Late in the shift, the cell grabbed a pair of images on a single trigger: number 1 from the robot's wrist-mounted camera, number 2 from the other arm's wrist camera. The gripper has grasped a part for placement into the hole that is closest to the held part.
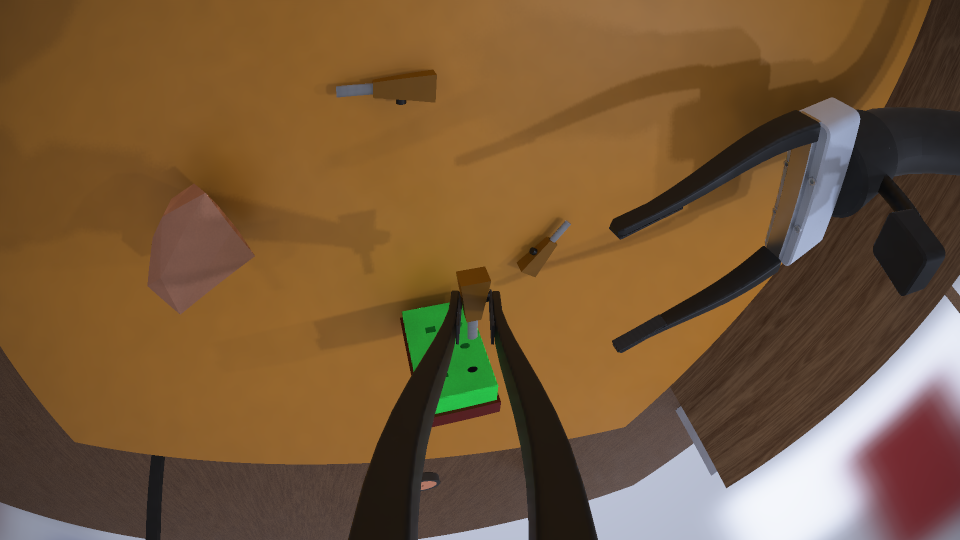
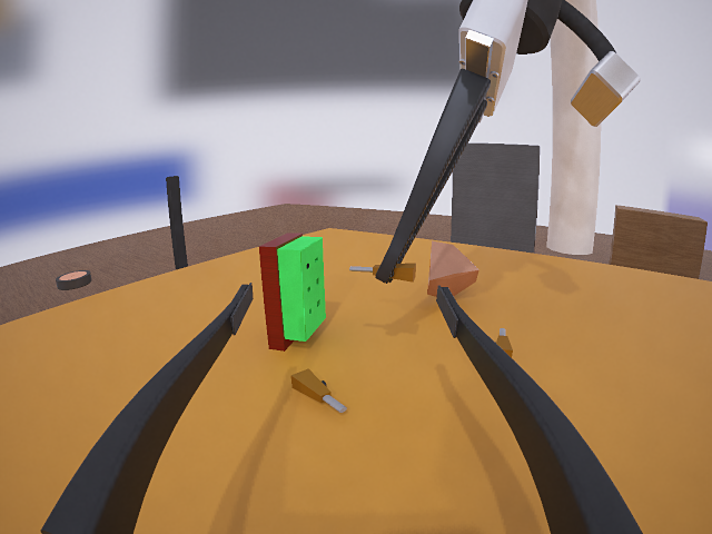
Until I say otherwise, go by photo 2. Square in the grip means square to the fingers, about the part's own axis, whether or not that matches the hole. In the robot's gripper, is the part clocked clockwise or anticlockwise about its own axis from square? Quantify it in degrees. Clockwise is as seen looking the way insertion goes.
Hard to tell from this view: somewhere between 8° anticlockwise and 38° anticlockwise. I'd look again from closer, or from another side.

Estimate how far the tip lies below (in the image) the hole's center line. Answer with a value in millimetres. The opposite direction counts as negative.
0.0

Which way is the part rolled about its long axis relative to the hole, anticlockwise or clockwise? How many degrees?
Unclear from this view: somewhere between 17° clockwise and 14° anticlockwise. A closer look or another angle would help.

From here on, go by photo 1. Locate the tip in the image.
(472, 337)

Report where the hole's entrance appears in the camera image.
(472, 369)

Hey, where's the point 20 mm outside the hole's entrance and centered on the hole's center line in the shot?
(472, 345)

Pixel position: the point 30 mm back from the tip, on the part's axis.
(473, 288)

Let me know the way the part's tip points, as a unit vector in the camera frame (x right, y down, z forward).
[-0.03, 0.72, 0.70]

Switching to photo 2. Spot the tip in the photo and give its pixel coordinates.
(350, 268)

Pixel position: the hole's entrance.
(307, 266)

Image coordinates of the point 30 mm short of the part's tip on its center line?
(402, 271)

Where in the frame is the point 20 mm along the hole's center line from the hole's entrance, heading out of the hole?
(340, 267)

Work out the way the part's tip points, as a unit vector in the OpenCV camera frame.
[-0.96, -0.06, 0.27]

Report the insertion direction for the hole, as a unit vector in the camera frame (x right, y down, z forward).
[-0.96, -0.06, 0.26]

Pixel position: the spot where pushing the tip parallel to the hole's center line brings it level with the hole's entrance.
(307, 266)

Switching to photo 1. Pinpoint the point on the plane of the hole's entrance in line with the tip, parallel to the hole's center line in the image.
(472, 369)

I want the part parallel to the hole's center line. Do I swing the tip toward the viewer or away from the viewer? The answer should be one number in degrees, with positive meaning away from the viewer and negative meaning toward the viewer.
0

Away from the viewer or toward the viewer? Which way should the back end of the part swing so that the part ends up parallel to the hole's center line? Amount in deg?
0°
